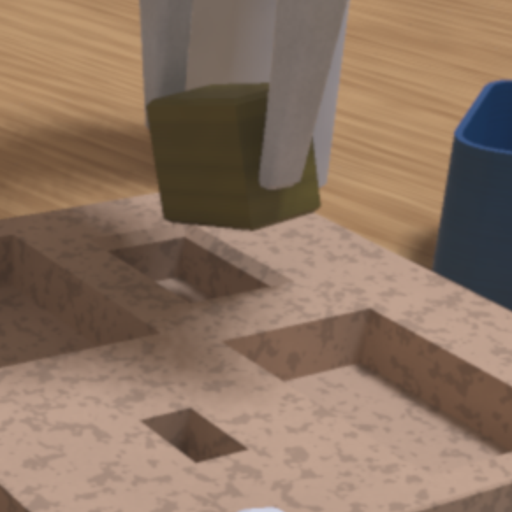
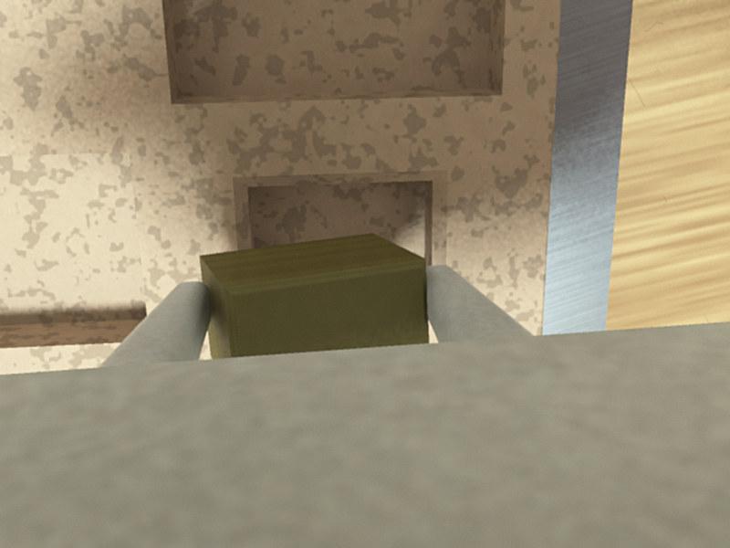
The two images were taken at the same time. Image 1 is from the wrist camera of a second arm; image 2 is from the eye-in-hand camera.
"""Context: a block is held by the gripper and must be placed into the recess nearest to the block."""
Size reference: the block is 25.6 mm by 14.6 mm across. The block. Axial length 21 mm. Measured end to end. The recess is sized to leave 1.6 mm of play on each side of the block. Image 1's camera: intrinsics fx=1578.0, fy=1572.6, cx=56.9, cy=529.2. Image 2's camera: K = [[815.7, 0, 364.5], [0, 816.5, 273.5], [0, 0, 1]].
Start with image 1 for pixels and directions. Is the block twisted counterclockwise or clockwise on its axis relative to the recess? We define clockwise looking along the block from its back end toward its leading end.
Counterclockwise
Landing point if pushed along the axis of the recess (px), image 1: [235, 271]
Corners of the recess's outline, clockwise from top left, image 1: [103, 241], [185, 226], [278, 279], [193, 297]
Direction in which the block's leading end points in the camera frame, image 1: [0.18, 0.92, 0.35]
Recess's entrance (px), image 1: [189, 259]

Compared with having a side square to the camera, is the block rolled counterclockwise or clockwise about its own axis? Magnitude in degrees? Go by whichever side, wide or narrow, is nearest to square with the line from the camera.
36 degrees counterclockwise
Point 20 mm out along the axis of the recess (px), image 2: [351, 284]
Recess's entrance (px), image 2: [343, 242]

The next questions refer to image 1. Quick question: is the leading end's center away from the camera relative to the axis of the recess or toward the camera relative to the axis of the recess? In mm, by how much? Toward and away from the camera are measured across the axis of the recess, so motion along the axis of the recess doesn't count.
4.0 mm toward

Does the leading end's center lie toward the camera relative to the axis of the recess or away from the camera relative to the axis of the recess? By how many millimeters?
4.0 mm toward
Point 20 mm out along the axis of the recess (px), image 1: [197, 149]
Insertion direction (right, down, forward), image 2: [-0.08, -0.32, 0.94]
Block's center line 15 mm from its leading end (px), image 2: [320, 318]
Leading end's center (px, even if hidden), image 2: [291, 291]
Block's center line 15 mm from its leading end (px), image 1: [228, 129]

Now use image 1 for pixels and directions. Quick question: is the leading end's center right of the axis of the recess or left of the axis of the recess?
Right

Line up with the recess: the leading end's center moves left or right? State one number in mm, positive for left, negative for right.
8.3
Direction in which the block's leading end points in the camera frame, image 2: [-0.33, -0.21, 0.92]

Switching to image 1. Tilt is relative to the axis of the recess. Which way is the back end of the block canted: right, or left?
It's canted left.

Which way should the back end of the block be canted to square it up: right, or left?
It should be canted right.
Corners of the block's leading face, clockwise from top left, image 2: [205, 259], [365, 238], [370, 320], [215, 346]

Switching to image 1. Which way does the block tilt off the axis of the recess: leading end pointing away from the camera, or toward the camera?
Toward
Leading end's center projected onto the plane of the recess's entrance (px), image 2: [291, 270]
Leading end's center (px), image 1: [240, 218]

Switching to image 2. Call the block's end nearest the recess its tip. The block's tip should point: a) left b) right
b
